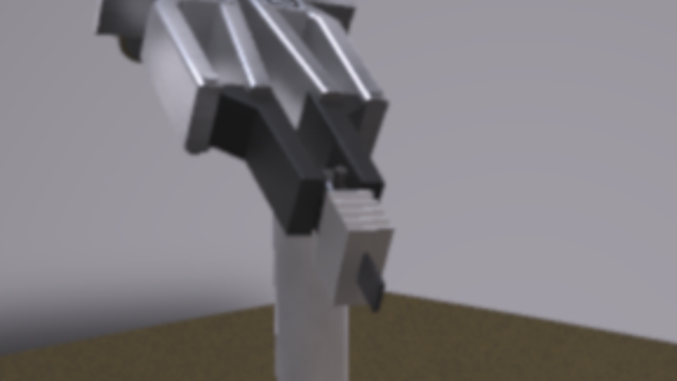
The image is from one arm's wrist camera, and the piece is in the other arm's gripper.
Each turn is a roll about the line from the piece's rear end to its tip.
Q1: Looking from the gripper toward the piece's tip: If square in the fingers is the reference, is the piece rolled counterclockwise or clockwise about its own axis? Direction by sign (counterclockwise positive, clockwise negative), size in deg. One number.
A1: -4
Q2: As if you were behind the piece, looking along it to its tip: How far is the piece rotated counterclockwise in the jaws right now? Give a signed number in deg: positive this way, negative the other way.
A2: -4
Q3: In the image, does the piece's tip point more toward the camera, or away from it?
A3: Toward
